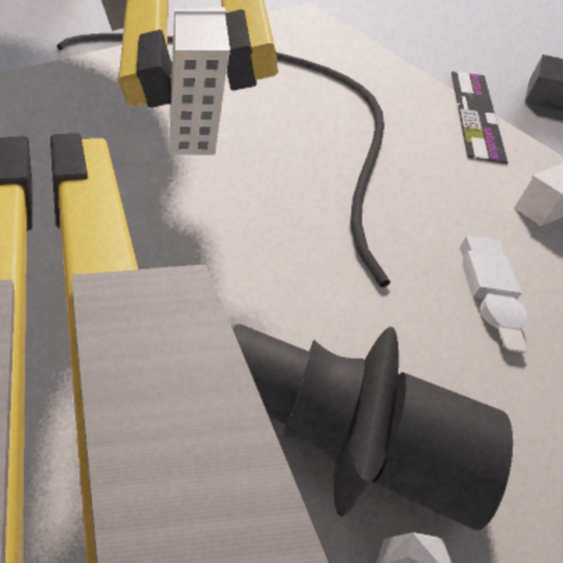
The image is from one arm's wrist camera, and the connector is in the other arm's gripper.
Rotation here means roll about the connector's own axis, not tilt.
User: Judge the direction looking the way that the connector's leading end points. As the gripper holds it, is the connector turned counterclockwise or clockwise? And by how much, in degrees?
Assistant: Counterclockwise, 16°
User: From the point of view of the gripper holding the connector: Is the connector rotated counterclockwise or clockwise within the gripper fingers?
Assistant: Counterclockwise
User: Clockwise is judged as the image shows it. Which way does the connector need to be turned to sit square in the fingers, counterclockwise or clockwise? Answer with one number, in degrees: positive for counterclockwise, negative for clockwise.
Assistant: 16
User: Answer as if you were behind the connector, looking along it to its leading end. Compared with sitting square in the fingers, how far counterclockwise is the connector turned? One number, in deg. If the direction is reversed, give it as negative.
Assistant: 16
